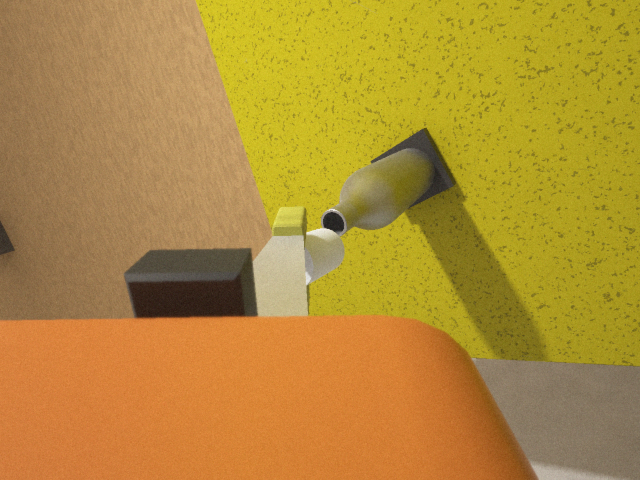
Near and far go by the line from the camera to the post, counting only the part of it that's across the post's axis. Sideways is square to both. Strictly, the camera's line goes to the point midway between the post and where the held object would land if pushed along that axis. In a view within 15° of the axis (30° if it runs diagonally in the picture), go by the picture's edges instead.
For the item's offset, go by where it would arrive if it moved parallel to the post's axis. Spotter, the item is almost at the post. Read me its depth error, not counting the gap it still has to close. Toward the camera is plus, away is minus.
+6 mm
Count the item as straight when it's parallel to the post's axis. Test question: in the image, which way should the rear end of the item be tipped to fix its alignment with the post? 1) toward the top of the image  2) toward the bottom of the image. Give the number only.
2
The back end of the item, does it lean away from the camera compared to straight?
No
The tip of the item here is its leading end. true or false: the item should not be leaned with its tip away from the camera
true
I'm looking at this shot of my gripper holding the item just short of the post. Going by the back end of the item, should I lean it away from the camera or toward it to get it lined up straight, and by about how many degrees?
Away from the camera, 10.2°
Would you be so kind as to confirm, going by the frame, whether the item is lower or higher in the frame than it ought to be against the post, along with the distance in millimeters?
Lower, 8 mm
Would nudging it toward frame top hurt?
No
